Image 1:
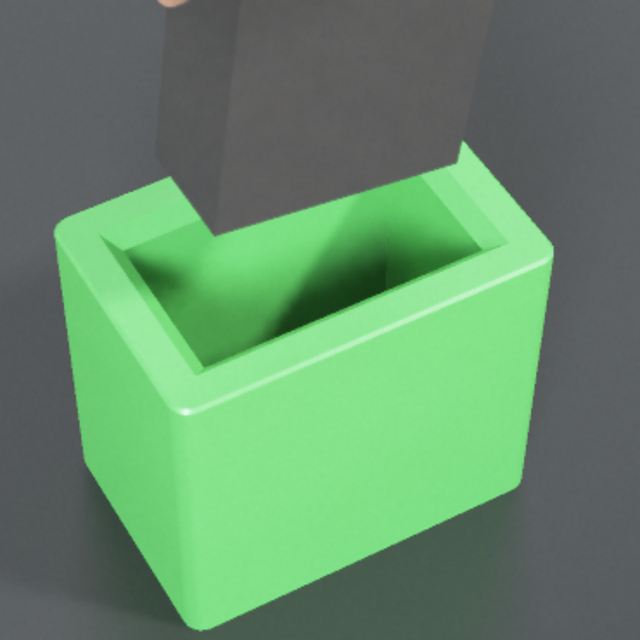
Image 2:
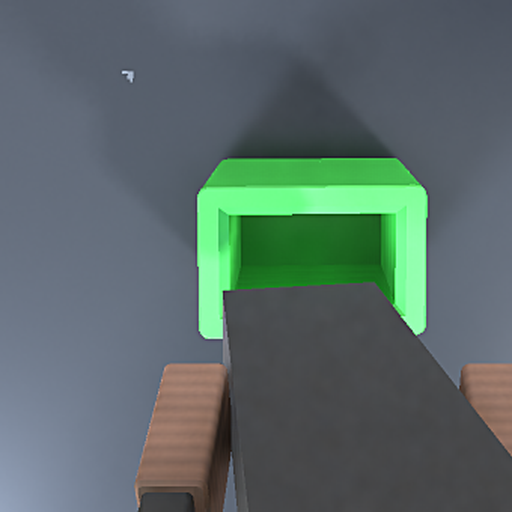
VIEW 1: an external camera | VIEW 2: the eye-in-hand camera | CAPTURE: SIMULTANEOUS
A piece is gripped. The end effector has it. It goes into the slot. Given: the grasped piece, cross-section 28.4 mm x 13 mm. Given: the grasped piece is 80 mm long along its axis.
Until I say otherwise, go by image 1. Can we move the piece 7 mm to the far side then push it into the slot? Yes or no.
No. Swing the piece's tail end 6 deg left and 4 deg to the near side, pivoting on its leading end. Then make that move, and push it straight in.
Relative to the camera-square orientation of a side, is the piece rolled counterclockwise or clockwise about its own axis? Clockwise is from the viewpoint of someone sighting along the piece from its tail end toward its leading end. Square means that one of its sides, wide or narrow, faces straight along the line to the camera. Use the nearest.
counterclockwise
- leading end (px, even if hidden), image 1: [306, 165]
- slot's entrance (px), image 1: [302, 238]
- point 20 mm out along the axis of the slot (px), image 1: [302, 104]
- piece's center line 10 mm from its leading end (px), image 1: [318, 88]
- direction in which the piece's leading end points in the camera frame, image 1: [-0.09, 0.64, 0.76]
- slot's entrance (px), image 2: [313, 262]
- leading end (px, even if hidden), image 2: [299, 318]
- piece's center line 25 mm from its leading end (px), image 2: [319, 370]
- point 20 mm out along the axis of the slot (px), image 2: [314, 291]
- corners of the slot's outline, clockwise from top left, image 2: [228, 216], [397, 215], [396, 306], [229, 309]
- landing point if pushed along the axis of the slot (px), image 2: [299, 290]
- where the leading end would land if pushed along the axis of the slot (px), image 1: [305, 282]
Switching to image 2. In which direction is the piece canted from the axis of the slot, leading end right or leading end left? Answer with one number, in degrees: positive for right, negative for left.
-7
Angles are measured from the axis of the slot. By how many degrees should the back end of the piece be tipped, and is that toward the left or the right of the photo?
7°, toward the left.
